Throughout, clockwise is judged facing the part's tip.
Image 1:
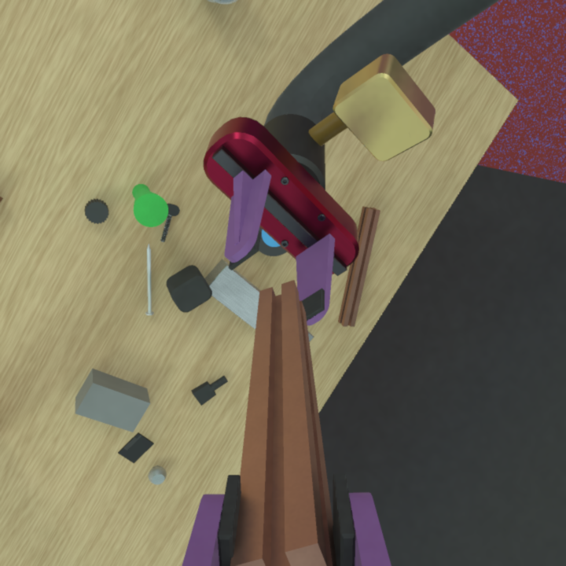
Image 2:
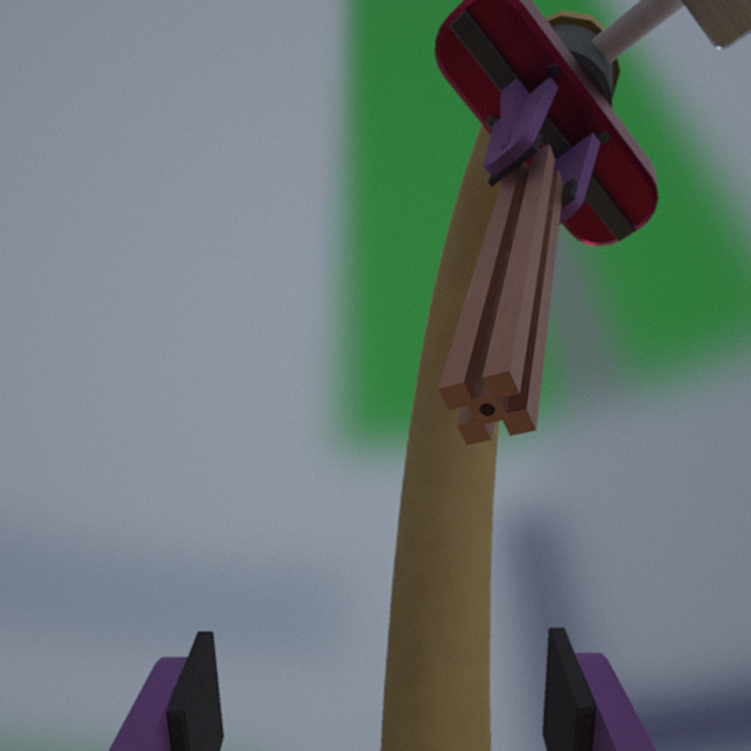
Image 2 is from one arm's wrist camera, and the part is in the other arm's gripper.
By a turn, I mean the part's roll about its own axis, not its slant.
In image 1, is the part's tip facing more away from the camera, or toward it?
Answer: away
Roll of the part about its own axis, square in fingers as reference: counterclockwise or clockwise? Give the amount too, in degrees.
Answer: clockwise, 17.5°
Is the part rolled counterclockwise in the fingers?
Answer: no
